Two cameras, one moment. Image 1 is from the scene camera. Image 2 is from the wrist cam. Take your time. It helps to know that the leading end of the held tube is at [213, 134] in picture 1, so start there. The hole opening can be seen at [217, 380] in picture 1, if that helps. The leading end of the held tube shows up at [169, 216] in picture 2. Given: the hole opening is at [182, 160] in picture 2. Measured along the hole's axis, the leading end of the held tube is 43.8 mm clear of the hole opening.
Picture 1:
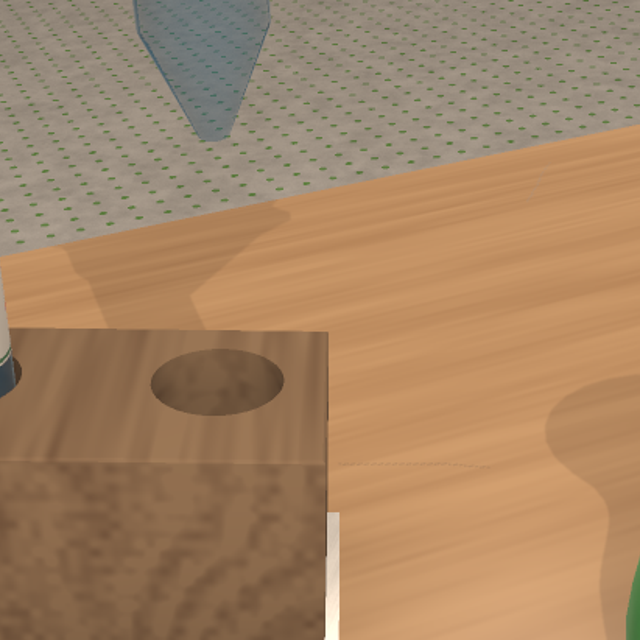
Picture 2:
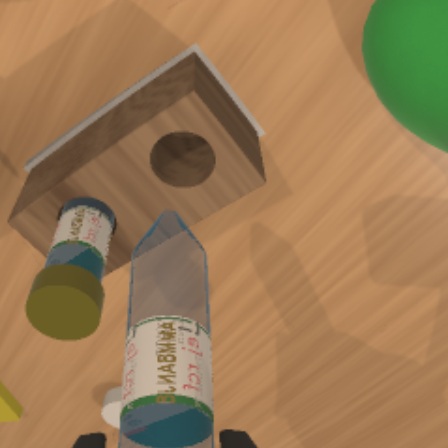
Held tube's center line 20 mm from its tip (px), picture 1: [202, 16]
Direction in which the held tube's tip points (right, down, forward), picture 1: [0.02, 0.78, 0.62]
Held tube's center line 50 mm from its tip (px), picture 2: [168, 350]
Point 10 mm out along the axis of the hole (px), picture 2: [181, 173]
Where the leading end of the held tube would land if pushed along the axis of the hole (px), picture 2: [175, 149]
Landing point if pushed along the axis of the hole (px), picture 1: [222, 366]
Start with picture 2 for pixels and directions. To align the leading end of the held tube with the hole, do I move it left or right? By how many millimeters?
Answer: Right, 3.0 mm
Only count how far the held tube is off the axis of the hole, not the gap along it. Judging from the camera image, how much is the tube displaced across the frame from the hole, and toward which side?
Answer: 3.0 mm toward the left
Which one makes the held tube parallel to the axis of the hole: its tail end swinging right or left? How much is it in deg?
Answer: Left, 3°
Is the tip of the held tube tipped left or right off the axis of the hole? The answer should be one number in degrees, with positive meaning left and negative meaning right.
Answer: 3
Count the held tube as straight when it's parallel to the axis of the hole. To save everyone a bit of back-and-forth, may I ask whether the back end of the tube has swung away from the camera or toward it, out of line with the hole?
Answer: Away
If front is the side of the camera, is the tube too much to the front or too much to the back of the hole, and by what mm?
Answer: Too much to the front, 4.3 mm.
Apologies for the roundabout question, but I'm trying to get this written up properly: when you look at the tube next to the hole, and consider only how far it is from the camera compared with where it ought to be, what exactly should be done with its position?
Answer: Move it farther from the camera
